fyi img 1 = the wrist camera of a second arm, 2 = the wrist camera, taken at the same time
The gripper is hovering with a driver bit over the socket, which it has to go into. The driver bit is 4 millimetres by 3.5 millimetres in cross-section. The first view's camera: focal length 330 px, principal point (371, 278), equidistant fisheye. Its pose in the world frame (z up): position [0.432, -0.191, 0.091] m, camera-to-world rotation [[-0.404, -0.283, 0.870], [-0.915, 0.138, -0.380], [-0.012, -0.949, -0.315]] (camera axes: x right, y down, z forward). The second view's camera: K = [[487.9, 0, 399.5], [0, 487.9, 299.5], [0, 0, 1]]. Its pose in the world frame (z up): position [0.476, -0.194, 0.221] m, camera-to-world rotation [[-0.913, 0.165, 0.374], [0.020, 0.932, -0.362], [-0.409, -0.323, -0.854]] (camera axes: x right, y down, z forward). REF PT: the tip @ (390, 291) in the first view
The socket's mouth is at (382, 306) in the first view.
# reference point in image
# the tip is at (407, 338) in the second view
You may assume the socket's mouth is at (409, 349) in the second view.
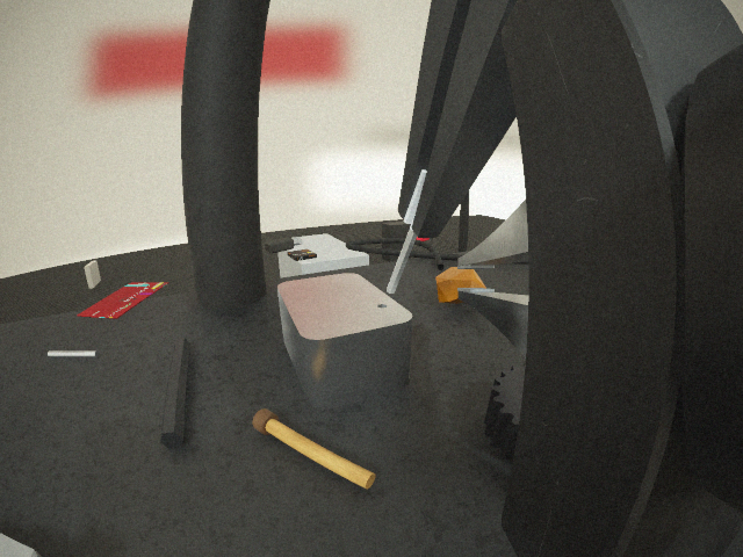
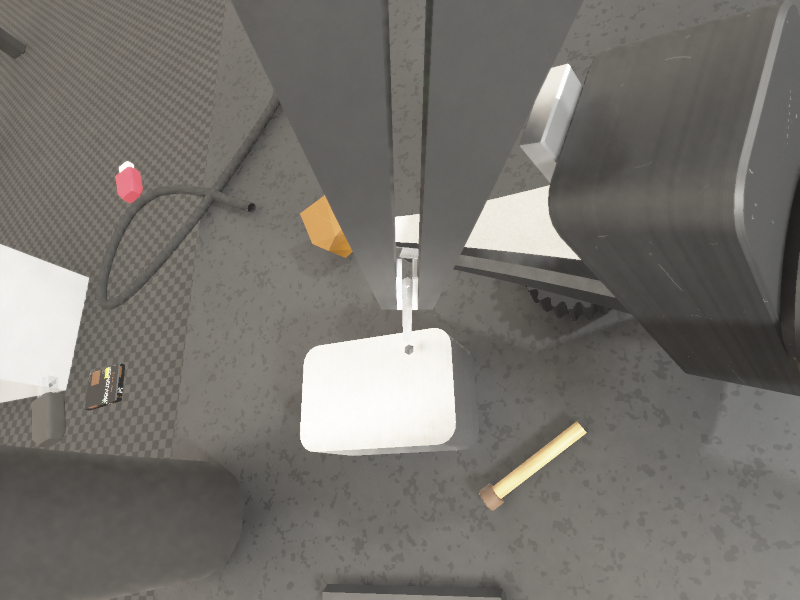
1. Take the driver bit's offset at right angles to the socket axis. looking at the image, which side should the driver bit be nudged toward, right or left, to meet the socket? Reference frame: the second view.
left

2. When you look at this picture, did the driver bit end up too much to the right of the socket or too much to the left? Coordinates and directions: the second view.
right

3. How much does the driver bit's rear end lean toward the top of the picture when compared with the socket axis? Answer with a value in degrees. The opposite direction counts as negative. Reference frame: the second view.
8

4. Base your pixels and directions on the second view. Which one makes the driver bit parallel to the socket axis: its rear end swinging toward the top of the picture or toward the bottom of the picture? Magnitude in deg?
8° down

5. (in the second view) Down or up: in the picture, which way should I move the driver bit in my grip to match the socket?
down

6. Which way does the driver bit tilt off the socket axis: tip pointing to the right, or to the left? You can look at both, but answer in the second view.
left

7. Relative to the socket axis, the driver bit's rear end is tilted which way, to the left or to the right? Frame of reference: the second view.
right
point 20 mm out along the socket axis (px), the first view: (382, 262)
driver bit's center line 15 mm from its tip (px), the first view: (401, 264)
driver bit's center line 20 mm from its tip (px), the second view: (407, 317)
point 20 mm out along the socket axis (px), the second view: (389, 337)
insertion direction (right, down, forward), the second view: [0.41, 0.32, 0.85]
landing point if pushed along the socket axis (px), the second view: (414, 342)
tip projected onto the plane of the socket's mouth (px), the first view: (390, 306)
